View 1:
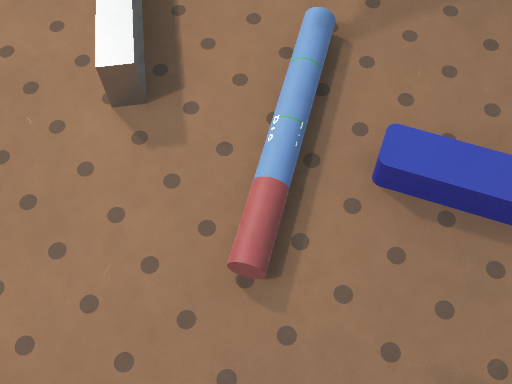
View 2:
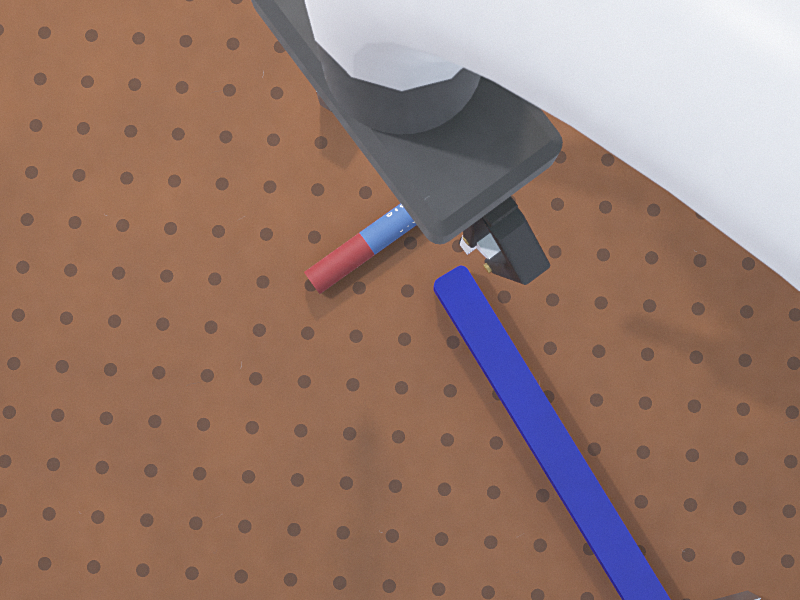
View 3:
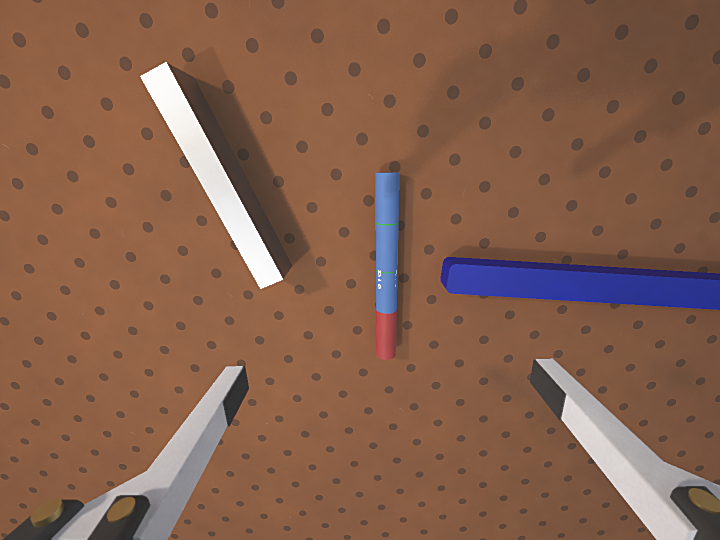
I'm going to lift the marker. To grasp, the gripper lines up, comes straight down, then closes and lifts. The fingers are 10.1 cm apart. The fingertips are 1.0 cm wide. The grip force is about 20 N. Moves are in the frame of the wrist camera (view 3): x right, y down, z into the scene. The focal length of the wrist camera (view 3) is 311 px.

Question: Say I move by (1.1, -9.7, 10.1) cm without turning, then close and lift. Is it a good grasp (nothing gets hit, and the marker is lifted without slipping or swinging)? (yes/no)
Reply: yes

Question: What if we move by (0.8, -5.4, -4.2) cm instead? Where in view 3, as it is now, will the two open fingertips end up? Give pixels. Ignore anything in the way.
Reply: (215, 201) and (676, 185)

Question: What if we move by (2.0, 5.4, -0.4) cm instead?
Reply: (302, 536) and (596, 532)
